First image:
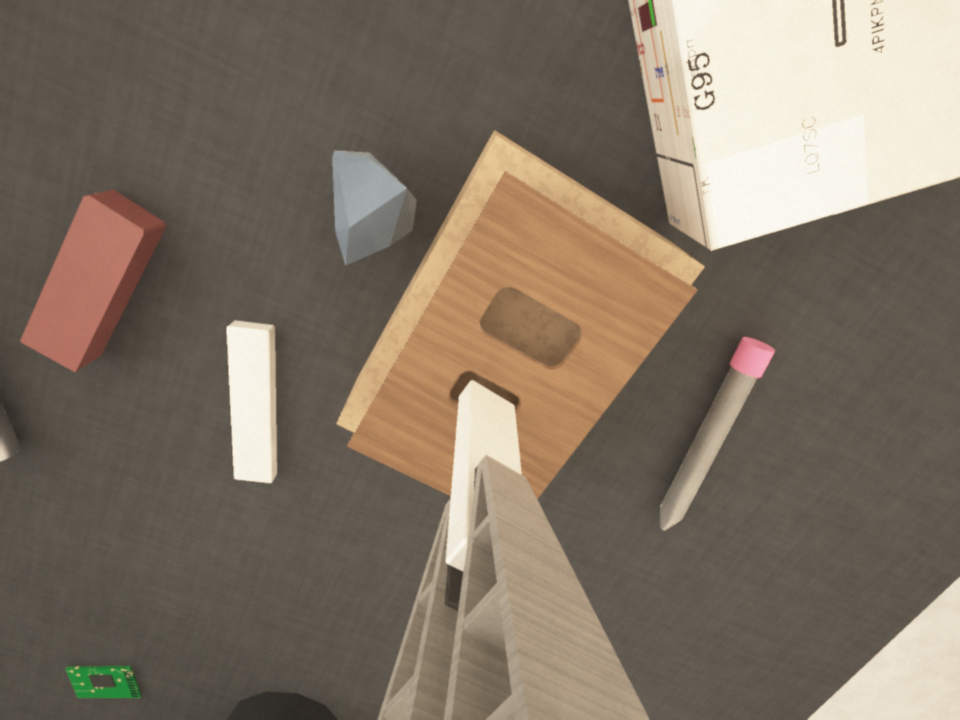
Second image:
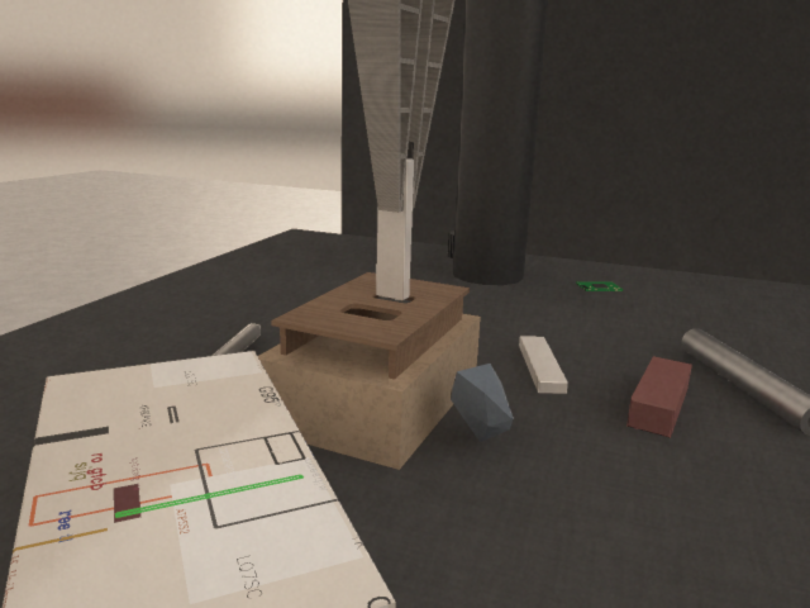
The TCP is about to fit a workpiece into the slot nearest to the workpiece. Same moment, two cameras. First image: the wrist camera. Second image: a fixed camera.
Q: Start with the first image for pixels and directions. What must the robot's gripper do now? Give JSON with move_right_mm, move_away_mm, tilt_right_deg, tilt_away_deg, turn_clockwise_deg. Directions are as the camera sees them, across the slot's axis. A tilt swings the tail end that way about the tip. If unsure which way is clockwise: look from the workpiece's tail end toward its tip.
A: {"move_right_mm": -0.7, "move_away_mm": -0.4, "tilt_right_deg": 0, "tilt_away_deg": 0, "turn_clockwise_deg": -4}
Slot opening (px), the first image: [484, 399]
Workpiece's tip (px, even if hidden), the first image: [486, 401]
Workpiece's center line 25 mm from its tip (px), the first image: [487, 446]
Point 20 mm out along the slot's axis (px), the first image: [484, 435]
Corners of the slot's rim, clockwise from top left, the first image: [465, 369], [523, 399], [503, 428], [446, 399]
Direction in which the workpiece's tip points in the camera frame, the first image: [0.00, -0.40, 0.92]
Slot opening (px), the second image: [394, 297]
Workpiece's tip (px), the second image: [392, 296]
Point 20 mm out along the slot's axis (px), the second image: [395, 258]
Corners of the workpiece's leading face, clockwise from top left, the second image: [377, 295], [383, 292], [407, 297], [402, 300]
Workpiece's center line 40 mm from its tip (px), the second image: [394, 217]
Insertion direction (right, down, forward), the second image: [-0.04, 0.95, 0.31]
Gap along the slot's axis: 0.2 mm
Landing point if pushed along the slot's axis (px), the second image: [392, 297]
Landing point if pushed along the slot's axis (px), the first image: [486, 400]
